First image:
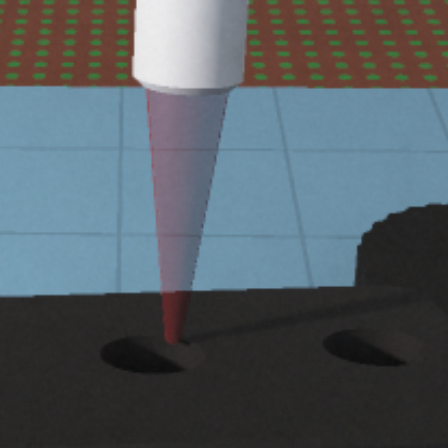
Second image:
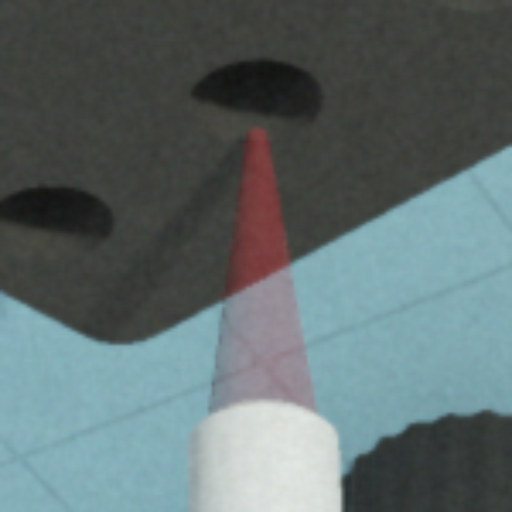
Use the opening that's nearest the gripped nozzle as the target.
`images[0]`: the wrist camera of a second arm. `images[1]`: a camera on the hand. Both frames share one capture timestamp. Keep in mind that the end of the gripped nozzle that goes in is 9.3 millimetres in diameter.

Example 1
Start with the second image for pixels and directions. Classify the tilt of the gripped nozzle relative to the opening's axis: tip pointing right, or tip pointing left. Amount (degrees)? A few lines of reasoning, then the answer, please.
Tip at [256, 134]
30 mm back along its center line: [262, 427]
If it were straight, that would be at [280, 427]
The difference has a component of 17.6 px left
At about 12.22 px/mm, that's 17.6 / 12.22 = 1.4 mm
Its rear end leans asin(1.4 / 30) = 3° that way, so its tip points right
=> 3° right

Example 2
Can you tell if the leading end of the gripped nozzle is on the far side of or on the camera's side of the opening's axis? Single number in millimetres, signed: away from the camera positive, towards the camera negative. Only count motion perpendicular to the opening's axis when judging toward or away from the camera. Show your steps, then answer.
The second image: tip at [256, 134], opening at [255, 102]
The first image: tip at [173, 340], opening at [152, 354]
Let g be the gap along the axis, d the offset away from the second image's camera, and s the offset to the right in the second image
s ≈ -0.2 mm
In the second image it looks 2.9 mm out along the axis: 0.79 g + 0.61 d = 2.9
In the first image it looks 2.4 mm across the axis (right is positive): 0.49 d - 0.87 s = 2.4
Solving: g = 0.2 mm, d = 4.5 mm
=> 4.5
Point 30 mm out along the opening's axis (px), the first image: [155, 96]
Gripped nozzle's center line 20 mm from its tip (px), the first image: [182, 175]
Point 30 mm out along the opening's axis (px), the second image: [280, 396]
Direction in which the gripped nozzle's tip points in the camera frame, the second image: [0.02, -0.76, 0.65]
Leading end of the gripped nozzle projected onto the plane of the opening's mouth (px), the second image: [256, 133]
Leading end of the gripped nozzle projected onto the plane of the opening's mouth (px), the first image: [173, 342]

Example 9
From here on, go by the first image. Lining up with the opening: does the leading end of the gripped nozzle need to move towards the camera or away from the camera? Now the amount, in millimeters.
3.9 mm towards

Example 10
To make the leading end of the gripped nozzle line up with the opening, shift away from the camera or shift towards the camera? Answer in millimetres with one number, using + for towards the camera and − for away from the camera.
3.9
